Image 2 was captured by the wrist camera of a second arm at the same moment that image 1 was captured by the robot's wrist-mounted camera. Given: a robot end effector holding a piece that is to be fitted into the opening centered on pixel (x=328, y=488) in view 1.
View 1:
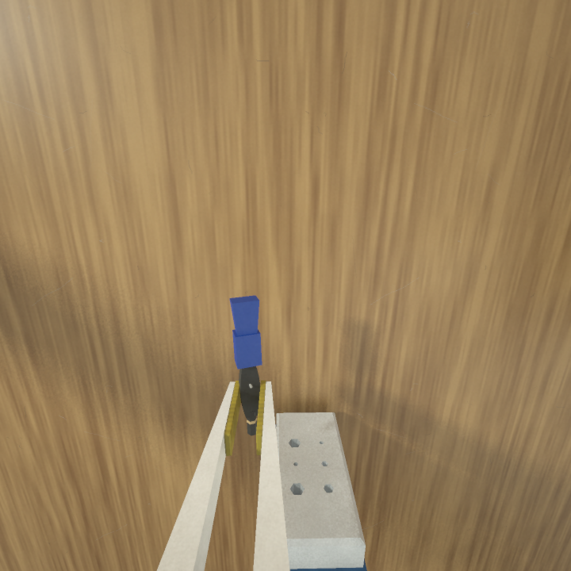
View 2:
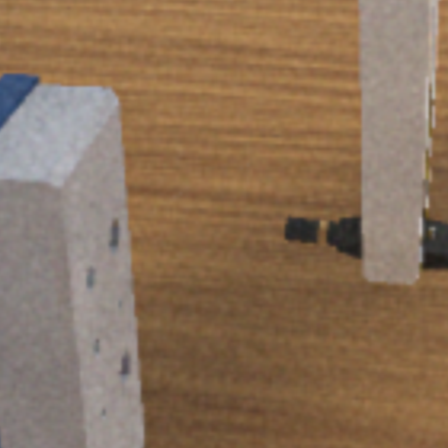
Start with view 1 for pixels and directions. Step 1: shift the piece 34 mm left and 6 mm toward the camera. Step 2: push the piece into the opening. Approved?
No. That move goes the wrong way. Swing the piece's tail end 3.0° toward the camera, pivoting on its leading end. Roll it 16.6° clockwise, as seen from its tail end. Move the piece 34 mm right and 6 mm toward the camera. Then guide it straight in.
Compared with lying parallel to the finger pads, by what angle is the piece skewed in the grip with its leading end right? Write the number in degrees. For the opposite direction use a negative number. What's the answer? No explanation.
1.3
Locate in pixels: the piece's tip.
(252, 432)
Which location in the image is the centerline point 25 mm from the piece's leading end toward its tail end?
(249, 382)
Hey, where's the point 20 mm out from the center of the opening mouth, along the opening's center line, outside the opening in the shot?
(330, 453)
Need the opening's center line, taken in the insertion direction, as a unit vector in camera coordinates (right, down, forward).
[0.00, 0.95, 0.32]
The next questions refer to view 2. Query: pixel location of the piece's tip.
(286, 228)
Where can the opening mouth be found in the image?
(90, 279)
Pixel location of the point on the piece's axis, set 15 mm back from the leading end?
(370, 238)
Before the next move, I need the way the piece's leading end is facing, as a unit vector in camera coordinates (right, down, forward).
[-0.97, -0.12, 0.20]
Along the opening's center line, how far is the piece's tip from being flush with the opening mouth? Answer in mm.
25 mm
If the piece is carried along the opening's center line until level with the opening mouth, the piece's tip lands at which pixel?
(147, 218)
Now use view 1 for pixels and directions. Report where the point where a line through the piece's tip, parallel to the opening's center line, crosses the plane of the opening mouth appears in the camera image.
(254, 475)
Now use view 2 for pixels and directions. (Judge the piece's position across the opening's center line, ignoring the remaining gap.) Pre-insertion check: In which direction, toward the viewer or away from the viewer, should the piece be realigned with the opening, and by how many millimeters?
Toward the viewer, 33 mm
